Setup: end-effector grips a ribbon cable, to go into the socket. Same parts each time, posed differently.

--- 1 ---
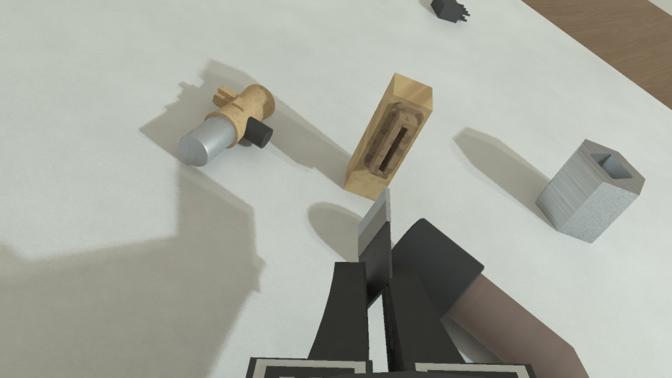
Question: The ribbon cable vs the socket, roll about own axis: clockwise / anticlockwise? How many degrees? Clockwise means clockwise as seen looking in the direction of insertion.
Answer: 1° clockwise
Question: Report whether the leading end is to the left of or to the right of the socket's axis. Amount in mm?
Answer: 3.7 mm left
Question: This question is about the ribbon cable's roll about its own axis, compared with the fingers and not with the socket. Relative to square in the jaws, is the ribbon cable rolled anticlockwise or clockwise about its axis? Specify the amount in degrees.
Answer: 22° clockwise
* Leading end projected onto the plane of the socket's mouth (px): [380, 139]
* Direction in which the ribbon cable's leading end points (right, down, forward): [0.03, -0.76, 0.65]
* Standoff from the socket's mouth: 30.1 mm

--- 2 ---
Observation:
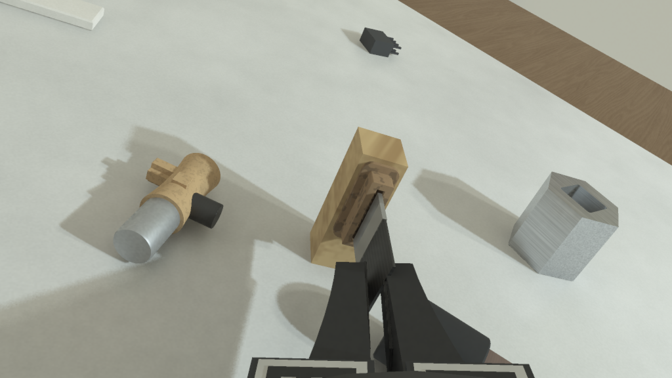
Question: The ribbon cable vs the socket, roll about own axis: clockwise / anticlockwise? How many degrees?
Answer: 0°
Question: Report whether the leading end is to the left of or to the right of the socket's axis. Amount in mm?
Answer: 0.1 mm left
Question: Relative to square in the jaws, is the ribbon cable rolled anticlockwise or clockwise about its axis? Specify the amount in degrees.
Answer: 21° clockwise
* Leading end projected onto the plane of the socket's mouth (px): [367, 217]
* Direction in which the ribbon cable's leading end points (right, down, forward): [-0.06, -0.59, 0.80]
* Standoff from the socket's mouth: 0.2 mm

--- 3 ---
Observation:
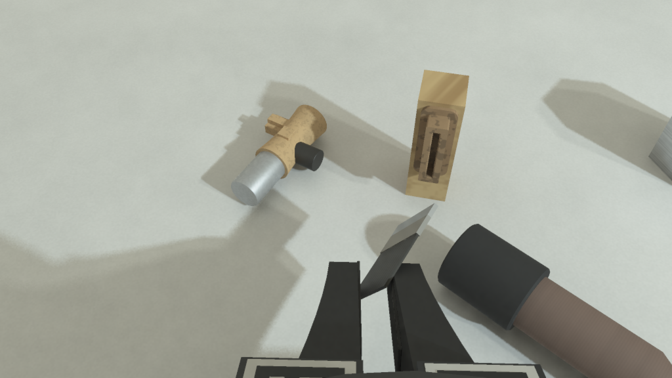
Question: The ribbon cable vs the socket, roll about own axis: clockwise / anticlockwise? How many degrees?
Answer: 30° clockwise
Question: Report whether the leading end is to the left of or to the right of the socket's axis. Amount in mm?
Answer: 1.3 mm left
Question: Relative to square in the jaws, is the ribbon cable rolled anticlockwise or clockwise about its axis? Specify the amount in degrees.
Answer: 30° clockwise
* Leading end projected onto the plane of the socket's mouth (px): [428, 149]
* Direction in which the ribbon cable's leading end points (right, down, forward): [0.51, -0.65, 0.56]
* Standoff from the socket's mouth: 23.2 mm

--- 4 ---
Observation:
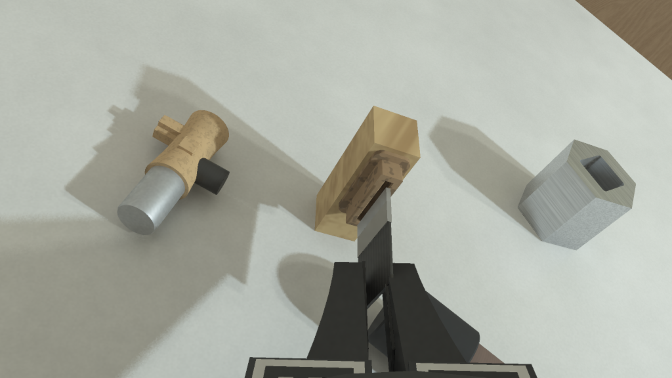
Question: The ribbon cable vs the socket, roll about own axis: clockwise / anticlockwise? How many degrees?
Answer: 0°
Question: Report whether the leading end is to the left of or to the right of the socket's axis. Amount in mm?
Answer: 0.0 mm
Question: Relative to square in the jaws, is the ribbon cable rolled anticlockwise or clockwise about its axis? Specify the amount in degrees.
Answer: 23° clockwise
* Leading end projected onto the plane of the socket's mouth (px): [373, 203]
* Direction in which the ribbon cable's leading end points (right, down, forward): [0.03, -0.76, 0.65]
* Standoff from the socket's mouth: 1.5 mm

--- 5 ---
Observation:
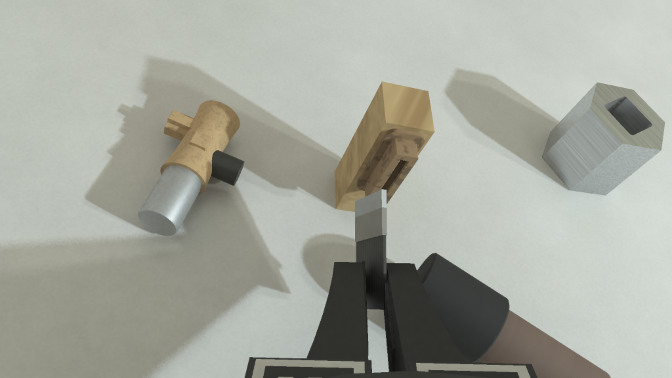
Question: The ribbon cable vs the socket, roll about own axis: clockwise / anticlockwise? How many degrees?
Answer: 1° clockwise
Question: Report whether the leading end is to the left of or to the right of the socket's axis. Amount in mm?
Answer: 5.2 mm left
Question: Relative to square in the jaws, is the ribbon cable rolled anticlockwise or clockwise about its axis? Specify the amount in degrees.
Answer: 20° clockwise
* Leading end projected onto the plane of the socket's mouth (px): [368, 170]
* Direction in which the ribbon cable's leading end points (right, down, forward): [0.00, -0.98, 0.19]
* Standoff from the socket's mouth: 7.2 mm

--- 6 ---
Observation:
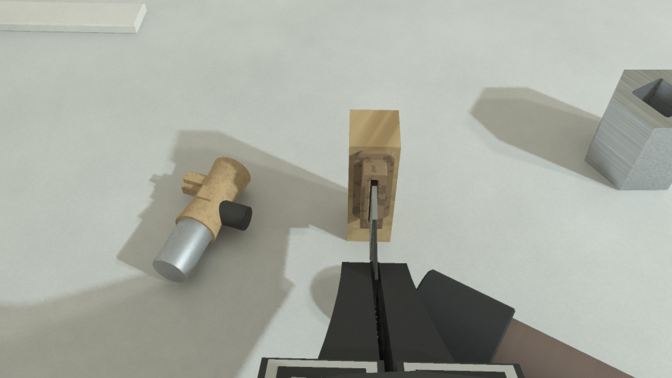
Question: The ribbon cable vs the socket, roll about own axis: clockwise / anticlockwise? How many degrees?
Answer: 0°
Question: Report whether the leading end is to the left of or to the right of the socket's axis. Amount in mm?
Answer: 0.0 mm
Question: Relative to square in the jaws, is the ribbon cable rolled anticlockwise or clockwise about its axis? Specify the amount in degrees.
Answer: 0°
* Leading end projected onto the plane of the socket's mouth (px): [372, 203]
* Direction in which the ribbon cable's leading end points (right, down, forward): [0.03, -0.76, 0.65]
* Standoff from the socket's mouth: 1.4 mm

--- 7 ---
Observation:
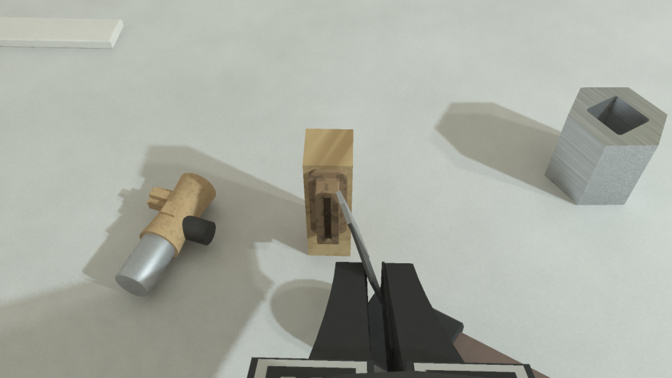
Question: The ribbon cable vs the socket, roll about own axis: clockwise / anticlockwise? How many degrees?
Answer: 17° anticlockwise
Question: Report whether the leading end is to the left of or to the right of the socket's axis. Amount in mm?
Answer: 4.9 mm right
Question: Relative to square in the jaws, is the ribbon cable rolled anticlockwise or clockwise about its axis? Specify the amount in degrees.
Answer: 17° anticlockwise
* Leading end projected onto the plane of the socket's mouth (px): [347, 206]
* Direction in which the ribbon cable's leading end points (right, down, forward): [-0.26, -0.72, 0.64]
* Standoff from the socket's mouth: 1.1 mm

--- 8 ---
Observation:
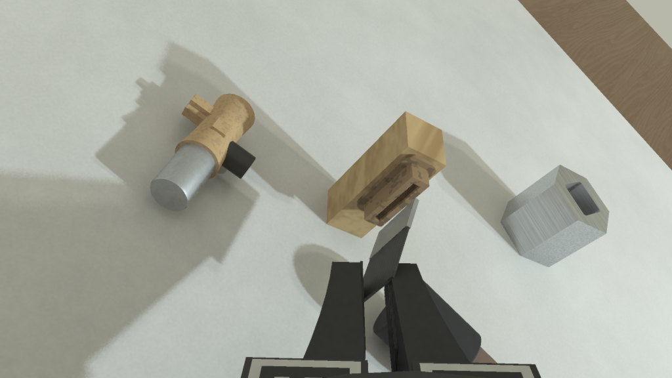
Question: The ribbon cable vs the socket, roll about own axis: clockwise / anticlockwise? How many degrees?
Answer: 3° anticlockwise
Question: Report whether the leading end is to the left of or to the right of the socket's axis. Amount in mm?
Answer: 0.5 mm right
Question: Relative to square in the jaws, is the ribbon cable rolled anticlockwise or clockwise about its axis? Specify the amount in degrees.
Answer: 31° clockwise
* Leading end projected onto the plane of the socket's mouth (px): [397, 196]
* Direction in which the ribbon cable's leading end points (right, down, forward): [0.30, -0.62, 0.72]
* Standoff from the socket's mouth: 6.7 mm
